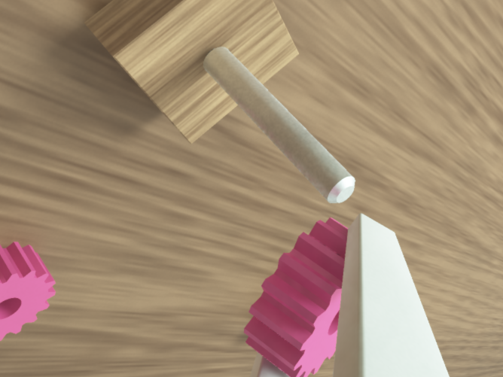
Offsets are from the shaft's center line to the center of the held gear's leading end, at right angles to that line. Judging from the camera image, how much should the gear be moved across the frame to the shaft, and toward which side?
22.4 mm toward the right
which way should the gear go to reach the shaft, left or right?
right
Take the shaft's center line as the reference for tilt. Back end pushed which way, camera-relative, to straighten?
Toward the camera.
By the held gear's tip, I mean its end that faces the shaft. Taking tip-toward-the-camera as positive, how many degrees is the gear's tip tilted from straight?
5 degrees
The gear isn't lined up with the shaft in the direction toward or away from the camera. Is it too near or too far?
Too near
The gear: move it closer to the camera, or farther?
Farther
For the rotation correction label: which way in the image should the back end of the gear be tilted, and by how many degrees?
Left, 14°
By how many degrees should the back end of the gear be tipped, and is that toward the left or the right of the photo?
14°, toward the left.
